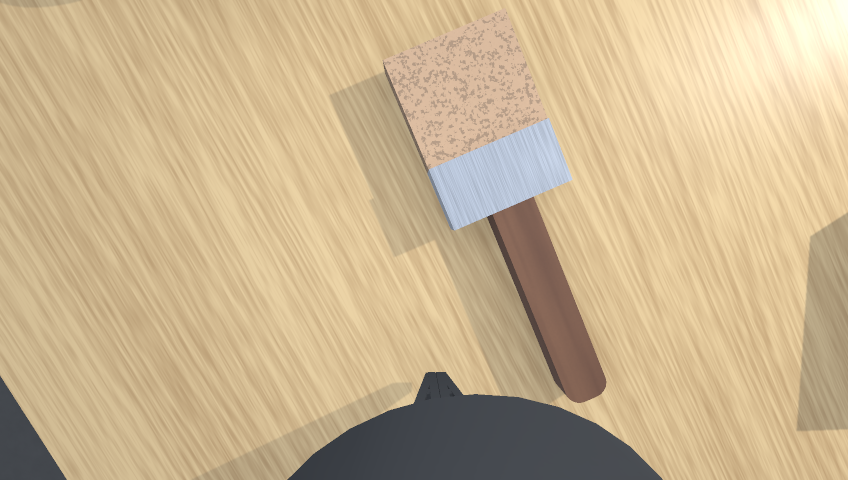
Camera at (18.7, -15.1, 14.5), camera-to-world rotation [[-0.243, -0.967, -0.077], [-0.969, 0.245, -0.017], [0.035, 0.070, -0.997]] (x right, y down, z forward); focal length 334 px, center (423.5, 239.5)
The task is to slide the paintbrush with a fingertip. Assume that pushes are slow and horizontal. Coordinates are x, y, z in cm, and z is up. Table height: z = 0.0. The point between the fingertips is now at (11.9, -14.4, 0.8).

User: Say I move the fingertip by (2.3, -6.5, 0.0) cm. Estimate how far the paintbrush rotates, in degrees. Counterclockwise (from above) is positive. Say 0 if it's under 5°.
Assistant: 16
